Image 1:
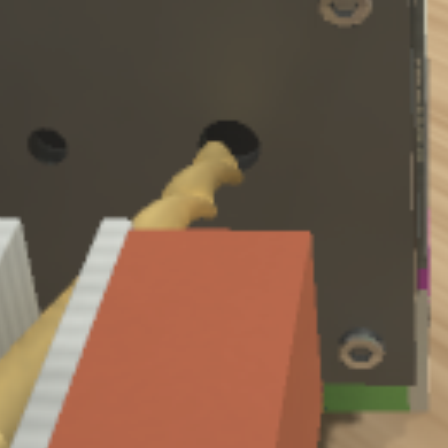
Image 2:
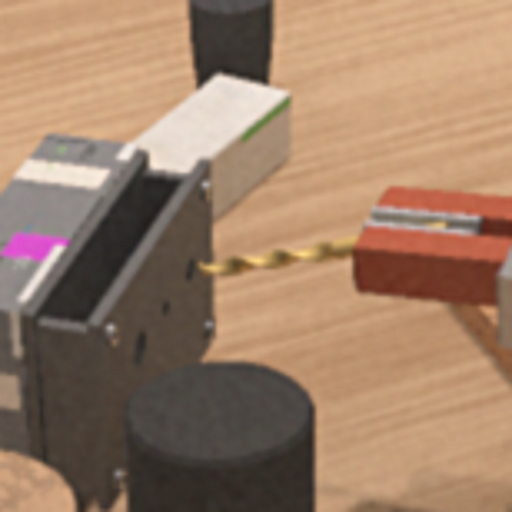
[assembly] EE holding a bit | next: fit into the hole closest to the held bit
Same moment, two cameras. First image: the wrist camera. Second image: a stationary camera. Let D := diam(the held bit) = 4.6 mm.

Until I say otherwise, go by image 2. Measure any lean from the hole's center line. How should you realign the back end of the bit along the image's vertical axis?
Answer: Tilt it down
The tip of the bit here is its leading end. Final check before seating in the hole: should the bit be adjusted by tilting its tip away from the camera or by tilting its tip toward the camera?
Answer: It should be adjusted by tilting its tip 12° toward the camera.
